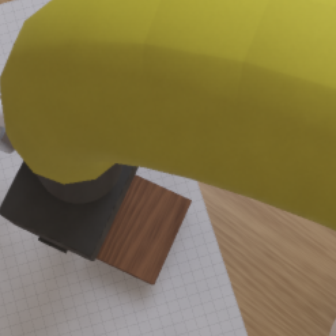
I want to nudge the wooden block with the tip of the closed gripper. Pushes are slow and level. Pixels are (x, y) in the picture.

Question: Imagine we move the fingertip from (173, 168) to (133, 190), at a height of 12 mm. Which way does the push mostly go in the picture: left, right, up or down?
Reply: left

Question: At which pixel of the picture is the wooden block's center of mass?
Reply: (141, 229)

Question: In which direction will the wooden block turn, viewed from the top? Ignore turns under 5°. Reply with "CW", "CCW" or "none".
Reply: CCW
